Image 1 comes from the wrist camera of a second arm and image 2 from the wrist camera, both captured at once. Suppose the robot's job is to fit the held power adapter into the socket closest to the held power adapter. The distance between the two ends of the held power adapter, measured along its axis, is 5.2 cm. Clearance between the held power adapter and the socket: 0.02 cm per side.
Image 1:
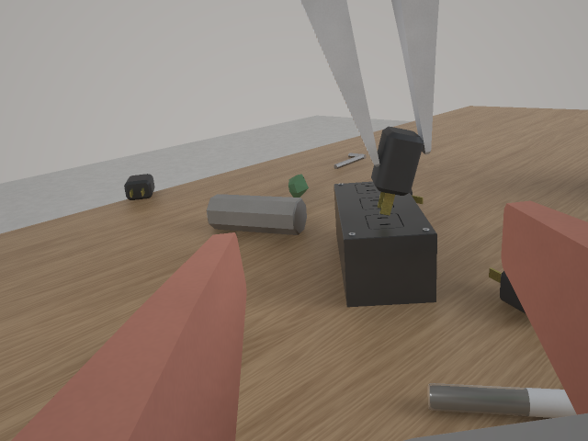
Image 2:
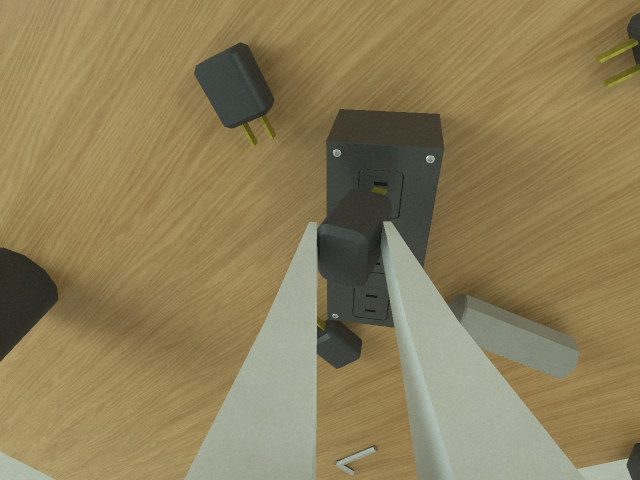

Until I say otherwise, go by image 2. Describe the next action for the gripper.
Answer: Swing the held power adapter's tail end 14.8° to the right, pivoting on its leading end. Move the held power adapter 1 mm away from the viewer. Then slide it straight in.
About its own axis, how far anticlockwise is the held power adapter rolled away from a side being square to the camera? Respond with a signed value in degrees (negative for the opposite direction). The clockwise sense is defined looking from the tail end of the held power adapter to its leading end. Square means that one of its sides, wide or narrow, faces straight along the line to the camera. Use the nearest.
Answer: +24.9
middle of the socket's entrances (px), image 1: (383, 221)
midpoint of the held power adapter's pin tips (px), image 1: (383, 211)
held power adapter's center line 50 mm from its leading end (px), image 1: (403, 134)
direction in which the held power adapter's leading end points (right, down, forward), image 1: [-0.18, 0.93, 0.33]
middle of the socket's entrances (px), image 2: (379, 194)
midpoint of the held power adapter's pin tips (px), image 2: (379, 200)
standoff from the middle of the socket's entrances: 7 mm
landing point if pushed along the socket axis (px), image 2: (380, 193)
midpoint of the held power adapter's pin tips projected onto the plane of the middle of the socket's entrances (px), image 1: (383, 221)
